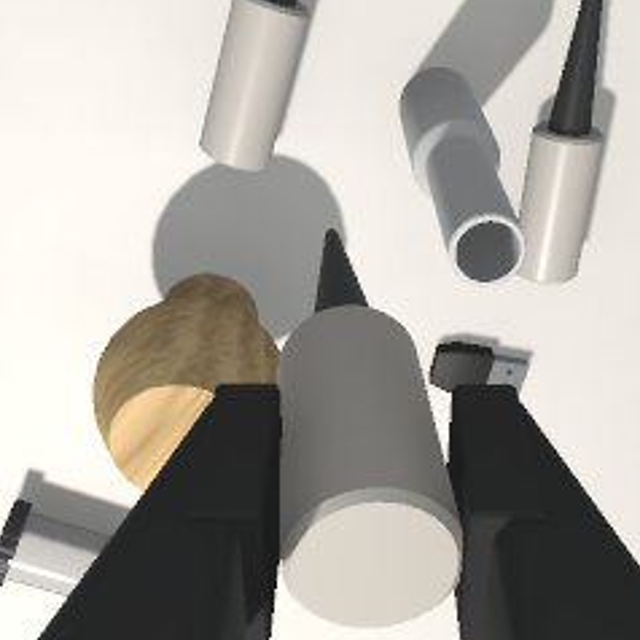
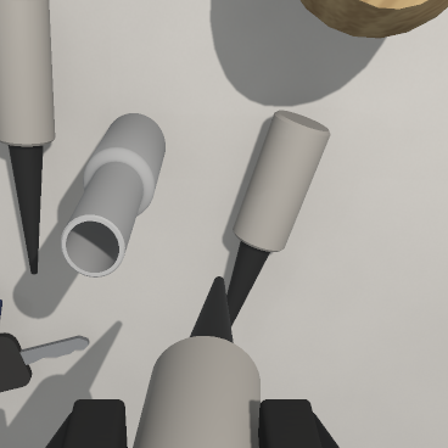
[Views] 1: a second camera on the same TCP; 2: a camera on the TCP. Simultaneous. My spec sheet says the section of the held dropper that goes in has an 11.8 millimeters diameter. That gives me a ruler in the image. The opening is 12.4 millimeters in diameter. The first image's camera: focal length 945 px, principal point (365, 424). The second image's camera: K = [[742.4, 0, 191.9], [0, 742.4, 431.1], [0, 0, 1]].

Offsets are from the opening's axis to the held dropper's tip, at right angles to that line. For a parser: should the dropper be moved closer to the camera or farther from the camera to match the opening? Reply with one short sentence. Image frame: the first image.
It should be moved farther from the camera.

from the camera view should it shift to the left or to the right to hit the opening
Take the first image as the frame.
to the right

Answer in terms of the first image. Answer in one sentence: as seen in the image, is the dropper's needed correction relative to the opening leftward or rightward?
Its needed correction is rightward.

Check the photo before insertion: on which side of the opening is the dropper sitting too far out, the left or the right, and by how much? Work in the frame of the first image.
The left, 27.5 mm

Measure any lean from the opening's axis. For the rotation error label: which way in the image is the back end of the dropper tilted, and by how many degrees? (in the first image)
Right, 3°

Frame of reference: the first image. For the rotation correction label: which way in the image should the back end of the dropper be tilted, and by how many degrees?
Left, 3°
